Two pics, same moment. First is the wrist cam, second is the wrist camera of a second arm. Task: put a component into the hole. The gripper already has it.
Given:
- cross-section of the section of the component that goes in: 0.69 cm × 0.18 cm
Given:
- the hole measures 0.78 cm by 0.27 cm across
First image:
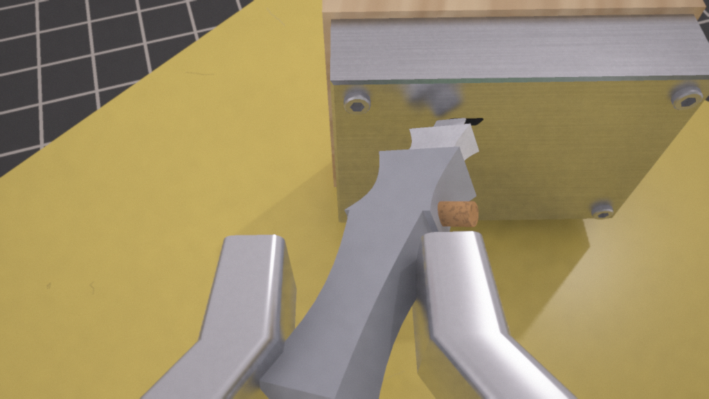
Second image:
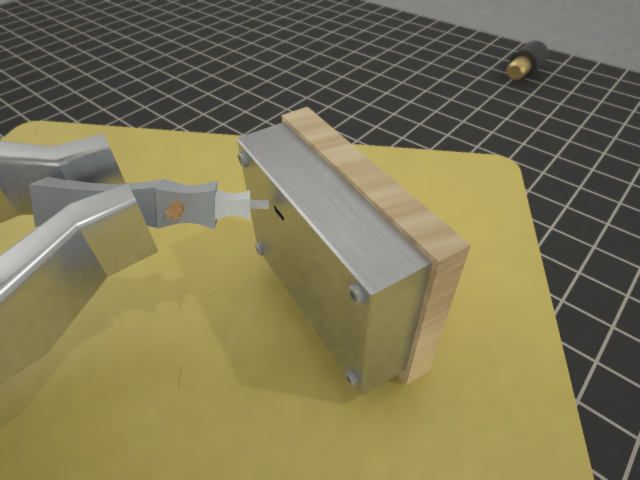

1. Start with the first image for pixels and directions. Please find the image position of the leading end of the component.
(452, 122)

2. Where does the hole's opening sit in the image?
(465, 122)

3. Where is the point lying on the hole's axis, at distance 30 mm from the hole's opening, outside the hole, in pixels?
(484, 240)

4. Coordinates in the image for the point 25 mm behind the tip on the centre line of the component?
(413, 200)

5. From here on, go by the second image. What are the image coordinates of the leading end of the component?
(268, 204)

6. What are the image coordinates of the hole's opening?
(278, 213)

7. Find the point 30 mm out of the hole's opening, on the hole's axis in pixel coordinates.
(193, 249)

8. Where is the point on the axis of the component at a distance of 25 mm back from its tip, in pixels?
(191, 203)

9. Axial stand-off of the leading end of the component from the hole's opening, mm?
1.8 mm

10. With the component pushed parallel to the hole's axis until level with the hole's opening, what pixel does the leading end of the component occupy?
(273, 202)

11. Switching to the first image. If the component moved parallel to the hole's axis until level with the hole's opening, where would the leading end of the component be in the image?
(451, 116)

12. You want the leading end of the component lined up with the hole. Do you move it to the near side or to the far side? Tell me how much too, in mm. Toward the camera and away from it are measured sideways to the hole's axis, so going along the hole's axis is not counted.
Far side, 2.9 mm

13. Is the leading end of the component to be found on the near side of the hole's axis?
Yes

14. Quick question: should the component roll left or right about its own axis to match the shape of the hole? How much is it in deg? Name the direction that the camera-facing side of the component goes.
Right, 26°

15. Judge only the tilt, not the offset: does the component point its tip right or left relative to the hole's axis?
Right

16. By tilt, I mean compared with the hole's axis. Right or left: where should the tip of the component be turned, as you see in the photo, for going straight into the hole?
left

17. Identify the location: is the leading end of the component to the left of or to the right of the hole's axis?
Left

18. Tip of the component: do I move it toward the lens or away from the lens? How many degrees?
Toward the lens, 16°

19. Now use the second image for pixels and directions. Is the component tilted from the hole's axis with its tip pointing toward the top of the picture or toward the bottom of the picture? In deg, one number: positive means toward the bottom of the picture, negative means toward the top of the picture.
24

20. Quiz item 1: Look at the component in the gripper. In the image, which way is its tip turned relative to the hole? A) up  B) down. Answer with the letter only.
B
